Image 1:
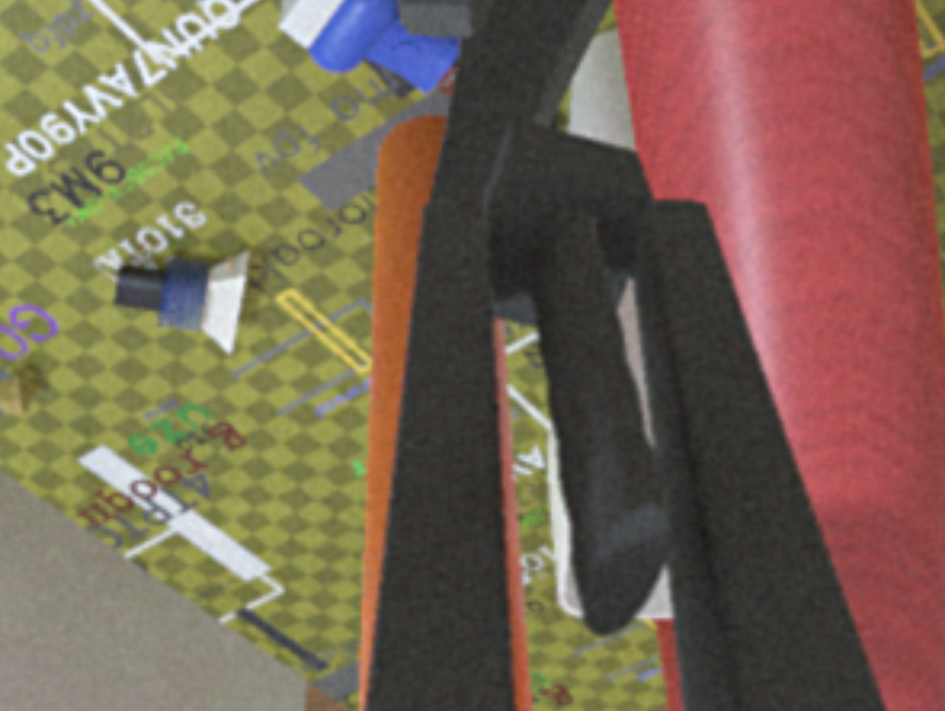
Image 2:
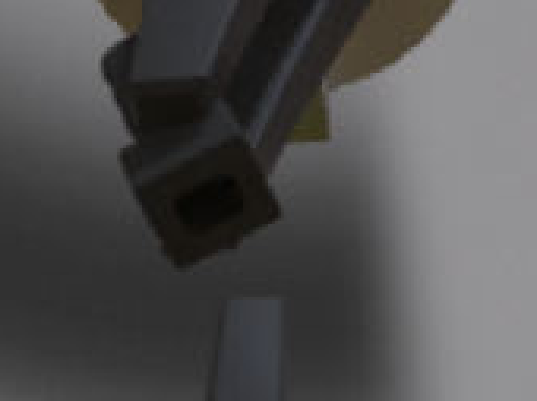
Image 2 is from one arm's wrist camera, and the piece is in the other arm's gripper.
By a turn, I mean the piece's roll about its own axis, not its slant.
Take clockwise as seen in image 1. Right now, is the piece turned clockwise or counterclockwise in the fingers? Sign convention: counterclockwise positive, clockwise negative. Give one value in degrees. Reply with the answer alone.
-16.1
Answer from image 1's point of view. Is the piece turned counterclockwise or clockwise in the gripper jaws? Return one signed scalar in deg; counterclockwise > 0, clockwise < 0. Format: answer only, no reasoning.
-16.1
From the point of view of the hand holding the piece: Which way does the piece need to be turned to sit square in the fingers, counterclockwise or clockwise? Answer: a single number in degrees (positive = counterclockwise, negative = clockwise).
16.1
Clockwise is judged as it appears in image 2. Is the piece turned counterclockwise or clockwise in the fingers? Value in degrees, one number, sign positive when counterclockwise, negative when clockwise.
16.1
